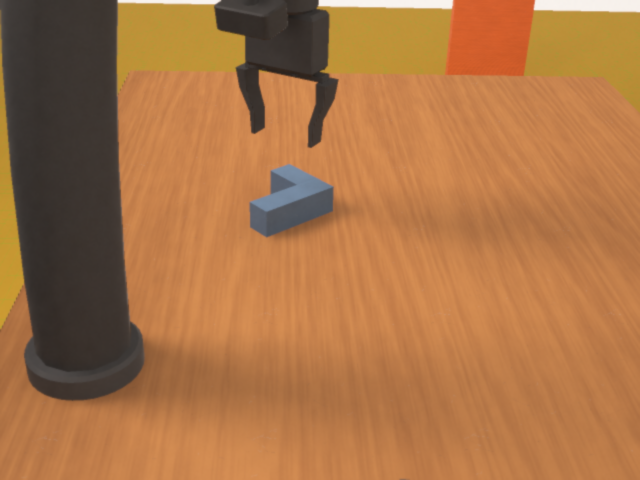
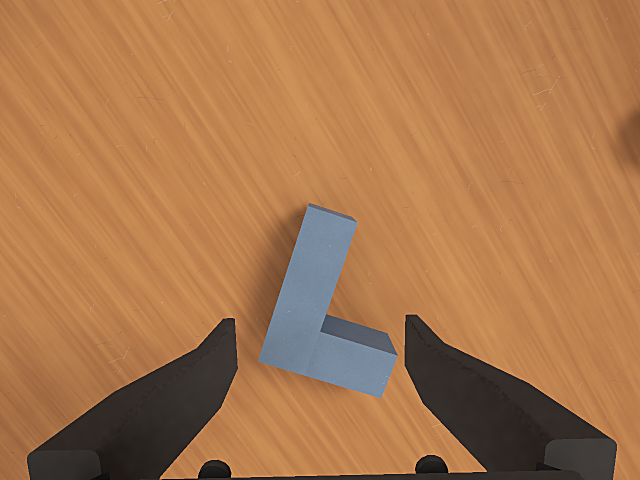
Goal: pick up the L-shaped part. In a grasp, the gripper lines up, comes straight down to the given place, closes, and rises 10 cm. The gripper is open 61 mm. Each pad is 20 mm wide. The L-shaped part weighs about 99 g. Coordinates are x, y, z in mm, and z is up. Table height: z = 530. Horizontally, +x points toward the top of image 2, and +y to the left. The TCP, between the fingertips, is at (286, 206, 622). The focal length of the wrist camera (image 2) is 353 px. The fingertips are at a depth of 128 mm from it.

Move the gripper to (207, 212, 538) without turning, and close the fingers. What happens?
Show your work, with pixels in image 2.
Open fingertips: (261, 401) and (357, 399)
Their height above the table: 8 mm
Way in: clear.
Between the pads: nothing. They close 9 mm to the side of it.
Answer: The fingers miss it, and close on air.

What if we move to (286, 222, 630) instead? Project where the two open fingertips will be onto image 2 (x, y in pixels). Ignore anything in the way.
(181, 355) and (362, 351)

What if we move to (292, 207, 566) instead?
(258, 284) and (376, 282)
